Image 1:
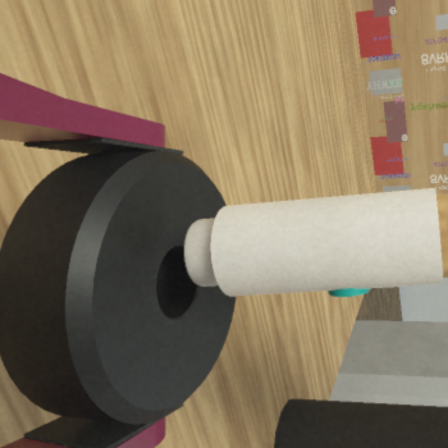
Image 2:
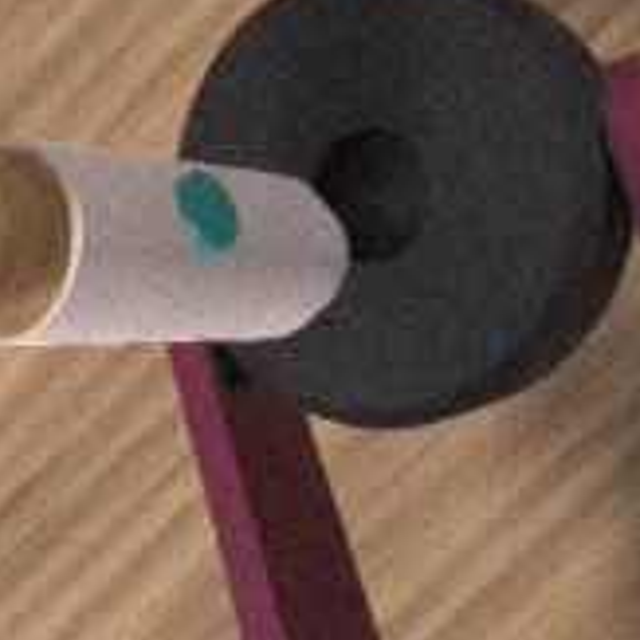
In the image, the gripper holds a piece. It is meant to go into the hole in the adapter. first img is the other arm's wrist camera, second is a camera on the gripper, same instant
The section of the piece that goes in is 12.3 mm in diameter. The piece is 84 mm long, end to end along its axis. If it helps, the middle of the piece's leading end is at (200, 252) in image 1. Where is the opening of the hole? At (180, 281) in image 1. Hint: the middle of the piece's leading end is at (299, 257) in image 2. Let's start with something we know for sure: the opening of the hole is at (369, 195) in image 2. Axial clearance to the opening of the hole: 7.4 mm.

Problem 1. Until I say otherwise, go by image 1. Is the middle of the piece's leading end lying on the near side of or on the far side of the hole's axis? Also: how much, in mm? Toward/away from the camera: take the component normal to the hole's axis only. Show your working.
Image 1: tip at (200, 252), hole at (180, 281)
Image 2: tip at (299, 257), hole at (369, 195)
Let g be the gap along the axis, d the offset away from image 1's camera, and s the offset downward in image 1
s ≈ -5.5 mm
In image 1 it looks 3.0 mm out along the axis: 0.84 g + 0.54 d + 0.02 s = 3.0
In image 2 it looks 6.7 mm across the axis (down is positive): -0.98 d - 0.21 s = 6.7
Solving: g = 7.3 mm, d = -5.7 mm
=> 5.7 mm to the near side

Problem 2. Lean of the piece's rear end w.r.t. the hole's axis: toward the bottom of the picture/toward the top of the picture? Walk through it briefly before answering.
Tip at (200, 252)
30 mm back along its center line: (362, 241)
If it were straight, that would be at (360, 255)
The difference has a component of 14.9 px toward the top of the picture
At about 5.84 px/mm, that's 14.9 / 5.84 = 2.6 mm
Its rear end leans asin(2.6 / 30) = 5° that way, so its tip points toward the bottom of the picture
=> Up

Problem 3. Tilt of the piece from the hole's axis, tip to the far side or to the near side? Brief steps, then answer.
If it were straight, the piece would be seen about 59° from end-on
It's seen about 63° from end-on
Its rear end leans 63 - 59 = 4° to the far side, so its tip points to the near side
=> Near side
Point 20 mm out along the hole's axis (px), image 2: (282, 192)
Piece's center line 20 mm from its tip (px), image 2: (182, 250)
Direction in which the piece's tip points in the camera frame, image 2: [0.43, 0.18, 0.88]
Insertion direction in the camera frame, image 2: [0.34, 0.12, 0.93]
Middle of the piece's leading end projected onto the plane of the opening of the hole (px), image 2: (331, 255)
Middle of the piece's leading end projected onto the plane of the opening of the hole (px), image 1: (164, 252)

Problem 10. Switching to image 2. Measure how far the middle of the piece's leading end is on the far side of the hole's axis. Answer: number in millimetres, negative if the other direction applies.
4.5
